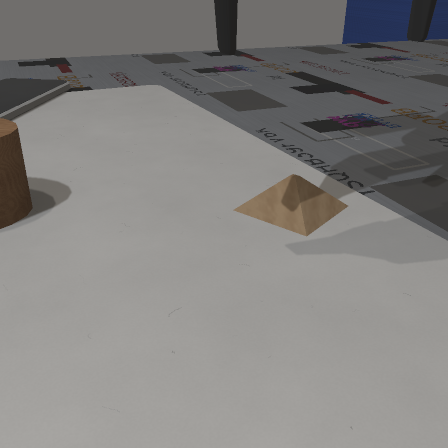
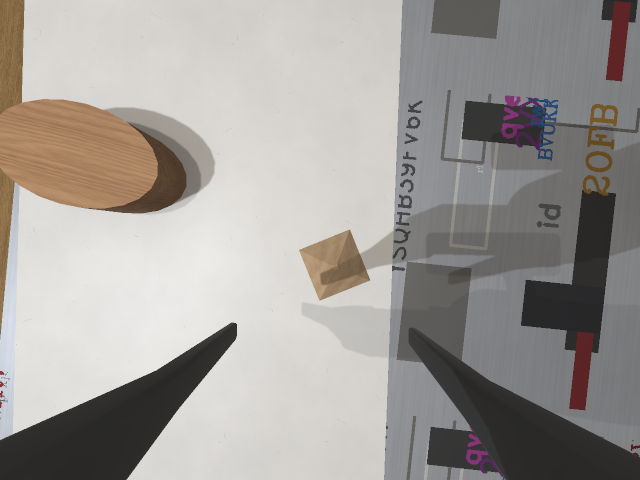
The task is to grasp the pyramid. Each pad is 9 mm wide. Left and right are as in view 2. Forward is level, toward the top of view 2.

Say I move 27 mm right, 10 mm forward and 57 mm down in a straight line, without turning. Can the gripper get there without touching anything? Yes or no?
Yes
